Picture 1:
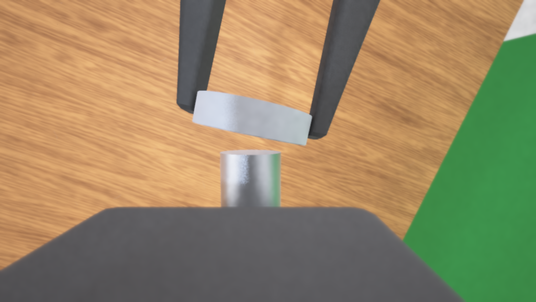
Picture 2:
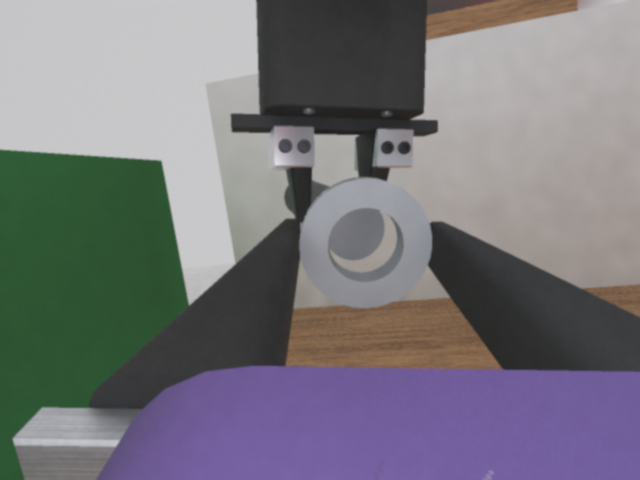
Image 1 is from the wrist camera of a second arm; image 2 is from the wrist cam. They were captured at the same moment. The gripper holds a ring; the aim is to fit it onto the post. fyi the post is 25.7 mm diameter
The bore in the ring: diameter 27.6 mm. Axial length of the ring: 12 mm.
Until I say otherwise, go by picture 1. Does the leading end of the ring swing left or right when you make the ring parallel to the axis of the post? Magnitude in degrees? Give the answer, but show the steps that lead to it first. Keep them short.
Leading end at [250, 133]
10 mm back along its center line: [254, 110]
If it were straight, that would be at [250, 109]
The difference has a component of 4.8 px right
At about 2.35 px/mm, that's 4.8 / 2.35 = 2.0 mm
Its rear end leans asin(2.0 / 10) = 12° that way, so its leading end points left
Final answer: right, 12°
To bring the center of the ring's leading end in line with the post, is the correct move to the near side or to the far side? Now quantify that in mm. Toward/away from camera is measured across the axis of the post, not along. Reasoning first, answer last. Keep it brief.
Picture 1: leading end at [250, 133], post at [250, 152]
Picture 2: leading end at [361, 238], post at [355, 230]
Let g be the gap along the axis, d the offset away from picture 1's camera, and s the offset to the right in picture 1
s ≈ -0.2 mm
In picture 1 it looks 7.9 mm out along the axis: 1.0 g + 0.09 d = 7.9
In picture 2 it looks 1.4 mm across the axis (down is positive): 0.8 d + 0.6 s = 1.4
Solving: g = 7.7 mm, d = 1.9 mm
Final answer: near side, 1.9 mm
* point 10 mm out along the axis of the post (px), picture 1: [250, 128]
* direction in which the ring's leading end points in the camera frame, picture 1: [-0.21, 0.98, 0.08]
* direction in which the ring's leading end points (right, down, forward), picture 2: [-0.01, -0.21, 0.98]
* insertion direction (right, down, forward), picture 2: [-0.21, -0.21, 0.95]
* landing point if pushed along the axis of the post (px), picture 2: [356, 234]
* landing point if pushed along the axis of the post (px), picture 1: [250, 151]
